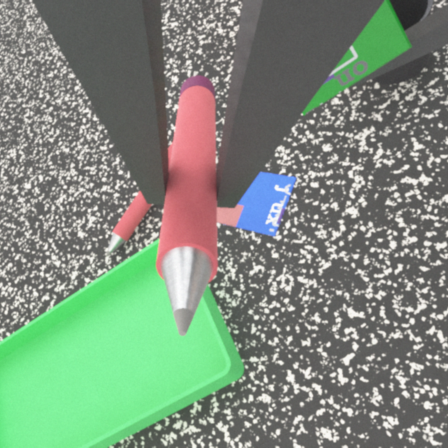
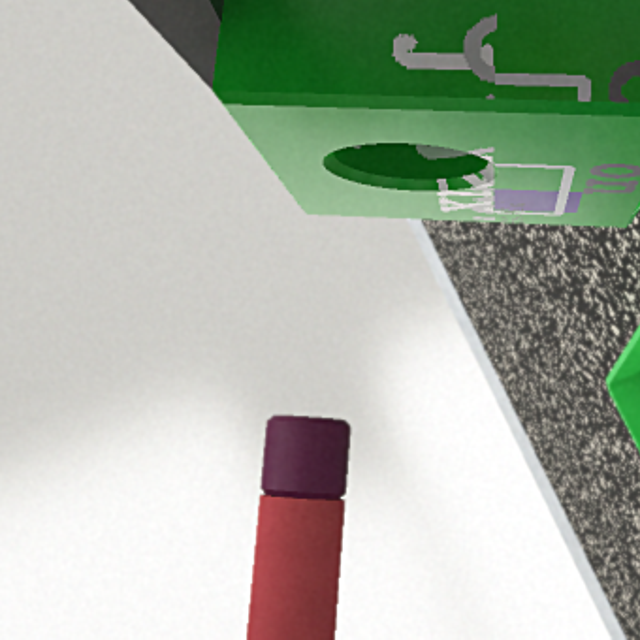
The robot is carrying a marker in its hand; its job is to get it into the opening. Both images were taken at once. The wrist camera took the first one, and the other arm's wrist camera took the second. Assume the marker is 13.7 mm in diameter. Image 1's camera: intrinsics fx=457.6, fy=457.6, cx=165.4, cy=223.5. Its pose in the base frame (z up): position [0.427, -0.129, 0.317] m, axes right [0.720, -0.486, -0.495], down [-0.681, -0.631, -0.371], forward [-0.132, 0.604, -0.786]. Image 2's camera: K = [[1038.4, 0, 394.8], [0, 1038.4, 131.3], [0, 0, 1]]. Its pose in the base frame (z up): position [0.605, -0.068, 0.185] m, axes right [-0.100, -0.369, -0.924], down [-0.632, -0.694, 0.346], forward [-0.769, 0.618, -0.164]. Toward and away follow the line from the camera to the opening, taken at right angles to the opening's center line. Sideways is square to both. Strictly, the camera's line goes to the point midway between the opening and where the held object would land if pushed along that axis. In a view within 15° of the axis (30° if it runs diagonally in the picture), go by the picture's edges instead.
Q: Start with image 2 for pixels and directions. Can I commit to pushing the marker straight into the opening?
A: Not yet. Move the marker 11.3 mm right and 55.2 mm closer to the camera. Then push it straight in.
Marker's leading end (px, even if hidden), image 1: (197, 91)
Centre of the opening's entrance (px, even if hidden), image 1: (328, 25)
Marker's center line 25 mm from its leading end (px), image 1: (196, 117)
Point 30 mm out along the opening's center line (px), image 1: (345, 47)
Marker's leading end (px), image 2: (309, 417)
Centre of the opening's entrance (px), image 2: (410, 169)
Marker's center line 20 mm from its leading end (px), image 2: (298, 549)
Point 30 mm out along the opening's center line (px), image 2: (394, 428)
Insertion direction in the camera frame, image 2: [0.06, -0.95, 0.30]
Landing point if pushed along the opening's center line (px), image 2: (323, 249)
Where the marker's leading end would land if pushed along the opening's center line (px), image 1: (199, 68)
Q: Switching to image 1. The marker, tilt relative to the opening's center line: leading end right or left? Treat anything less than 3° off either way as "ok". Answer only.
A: ok
